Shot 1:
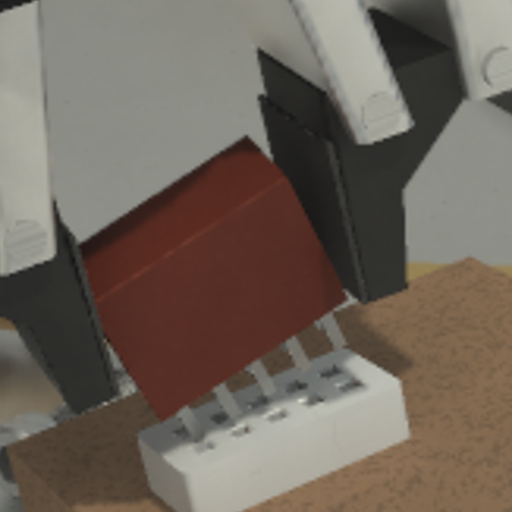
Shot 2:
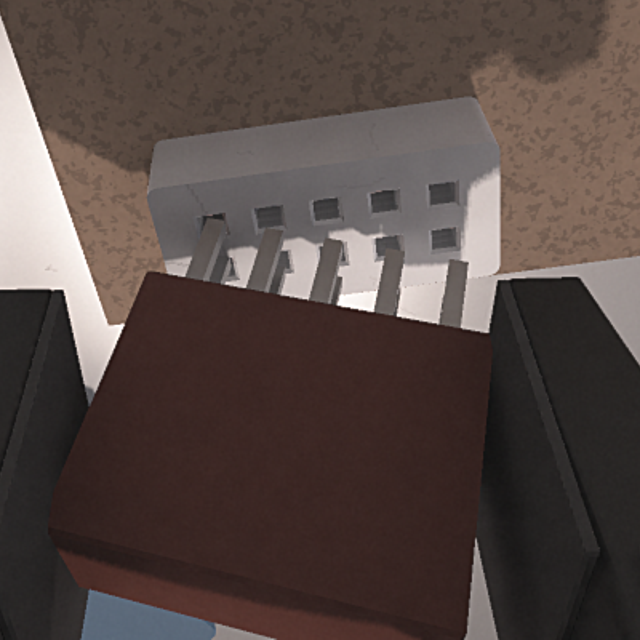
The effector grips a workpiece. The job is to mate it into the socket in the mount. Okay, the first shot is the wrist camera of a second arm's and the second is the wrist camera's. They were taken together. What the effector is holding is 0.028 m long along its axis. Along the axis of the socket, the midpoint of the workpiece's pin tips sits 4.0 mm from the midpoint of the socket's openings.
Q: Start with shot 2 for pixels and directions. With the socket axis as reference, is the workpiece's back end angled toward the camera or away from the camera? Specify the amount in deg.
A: Away, 11°

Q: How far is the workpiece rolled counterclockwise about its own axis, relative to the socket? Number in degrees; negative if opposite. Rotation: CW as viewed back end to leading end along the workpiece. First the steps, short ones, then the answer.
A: Across its leading end, its midline runs from (211, 241) to (464, 285)
Matched to the socket, that would run from (213, 250) to (464, 276)
So it's rolled about 7° clockwise
Answer: -7

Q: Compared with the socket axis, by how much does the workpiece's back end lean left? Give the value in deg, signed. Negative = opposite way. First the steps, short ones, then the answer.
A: Leading end at (333, 263)
20 mm back along its center line: (277, 490)
If it were straight, that would be at (362, 462)
The difference has a component of 91.1 px left
At about 14.7 px/mm, that's 91.1 / 14.7 = 6.2 mm
Its back end leans asin(6.2 / 20) = 18° that way, so its leading end points right
Answer: 18

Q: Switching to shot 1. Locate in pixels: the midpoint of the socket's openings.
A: (267, 408)

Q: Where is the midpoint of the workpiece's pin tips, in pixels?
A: (260, 379)

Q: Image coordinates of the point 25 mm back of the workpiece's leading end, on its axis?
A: (179, 236)

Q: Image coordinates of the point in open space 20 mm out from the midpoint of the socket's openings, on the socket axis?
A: (233, 260)

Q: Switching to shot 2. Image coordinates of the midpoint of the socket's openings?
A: (329, 234)

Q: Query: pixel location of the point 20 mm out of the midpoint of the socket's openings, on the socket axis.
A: (355, 414)

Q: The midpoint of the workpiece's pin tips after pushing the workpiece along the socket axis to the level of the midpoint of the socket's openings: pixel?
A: (329, 233)

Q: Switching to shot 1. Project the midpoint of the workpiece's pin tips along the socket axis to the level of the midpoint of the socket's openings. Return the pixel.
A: (267, 408)
